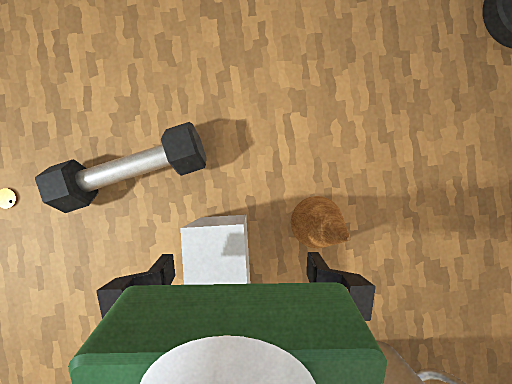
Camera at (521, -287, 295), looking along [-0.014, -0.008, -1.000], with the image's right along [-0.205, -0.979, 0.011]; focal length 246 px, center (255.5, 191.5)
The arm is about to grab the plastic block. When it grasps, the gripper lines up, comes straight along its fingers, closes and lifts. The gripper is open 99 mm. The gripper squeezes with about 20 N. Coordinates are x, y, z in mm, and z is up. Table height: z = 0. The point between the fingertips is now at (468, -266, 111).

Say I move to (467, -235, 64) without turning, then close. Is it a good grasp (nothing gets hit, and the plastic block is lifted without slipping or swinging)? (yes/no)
yes

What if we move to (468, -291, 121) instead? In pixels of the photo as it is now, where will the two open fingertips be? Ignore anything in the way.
(204, 261) and (344, 259)

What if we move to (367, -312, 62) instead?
(260, 342) and (364, 340)

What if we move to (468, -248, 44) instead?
(177, 248) and (275, 247)

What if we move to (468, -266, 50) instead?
(194, 246) and (293, 244)
